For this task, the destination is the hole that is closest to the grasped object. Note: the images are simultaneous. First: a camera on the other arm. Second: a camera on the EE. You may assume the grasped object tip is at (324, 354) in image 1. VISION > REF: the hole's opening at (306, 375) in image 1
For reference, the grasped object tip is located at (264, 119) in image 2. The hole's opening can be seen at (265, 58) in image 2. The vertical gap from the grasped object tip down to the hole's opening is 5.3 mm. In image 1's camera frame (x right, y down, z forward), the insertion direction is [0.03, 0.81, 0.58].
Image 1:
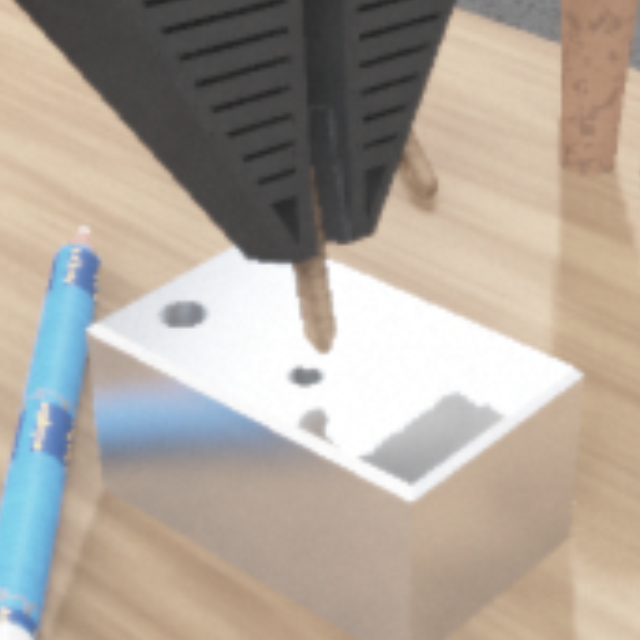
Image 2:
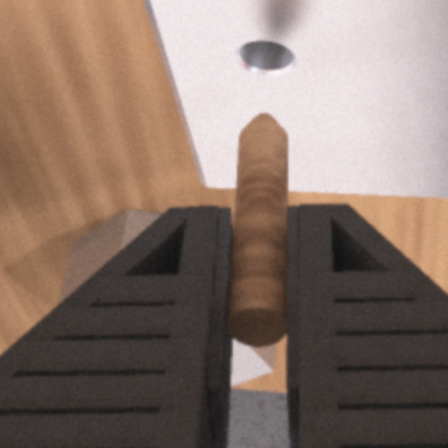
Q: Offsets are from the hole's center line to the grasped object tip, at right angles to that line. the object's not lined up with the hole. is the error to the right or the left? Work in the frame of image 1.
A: to the right

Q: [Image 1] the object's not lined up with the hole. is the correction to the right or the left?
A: to the left

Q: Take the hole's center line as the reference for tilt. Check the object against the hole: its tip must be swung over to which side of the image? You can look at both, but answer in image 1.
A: Left

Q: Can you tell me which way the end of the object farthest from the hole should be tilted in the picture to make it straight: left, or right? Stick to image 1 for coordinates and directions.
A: Right

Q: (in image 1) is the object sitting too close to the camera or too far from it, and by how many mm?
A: too close to the camera, 3 mm

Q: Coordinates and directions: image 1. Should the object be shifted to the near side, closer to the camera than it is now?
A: No

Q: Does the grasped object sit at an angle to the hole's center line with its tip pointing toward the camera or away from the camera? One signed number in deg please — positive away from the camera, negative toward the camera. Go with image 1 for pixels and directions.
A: -17

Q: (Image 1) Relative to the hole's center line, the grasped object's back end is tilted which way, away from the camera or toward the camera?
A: away
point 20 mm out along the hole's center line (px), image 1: (303, 259)
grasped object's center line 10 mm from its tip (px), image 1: (313, 289)
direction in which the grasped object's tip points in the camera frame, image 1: [0.16, 0.94, 0.32]
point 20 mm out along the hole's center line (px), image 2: (242, 228)
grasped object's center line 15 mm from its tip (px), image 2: (261, 222)
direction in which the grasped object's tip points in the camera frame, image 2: [0.01, -0.55, 0.84]
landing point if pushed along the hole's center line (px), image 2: (269, 78)
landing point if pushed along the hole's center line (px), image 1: (324, 384)

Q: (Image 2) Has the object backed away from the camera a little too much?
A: Yes

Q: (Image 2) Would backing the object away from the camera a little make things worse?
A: Yes
